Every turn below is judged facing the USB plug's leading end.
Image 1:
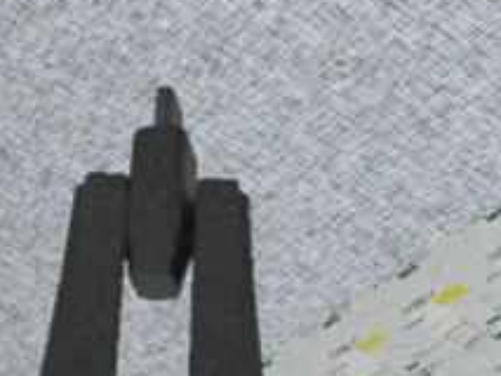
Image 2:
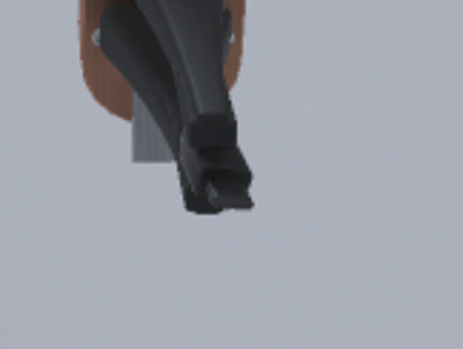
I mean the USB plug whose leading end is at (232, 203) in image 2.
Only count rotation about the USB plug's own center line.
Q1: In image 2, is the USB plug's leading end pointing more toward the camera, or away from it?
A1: Toward

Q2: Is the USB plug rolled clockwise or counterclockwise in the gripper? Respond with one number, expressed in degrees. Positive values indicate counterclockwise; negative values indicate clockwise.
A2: -13

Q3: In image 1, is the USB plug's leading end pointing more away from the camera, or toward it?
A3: Away
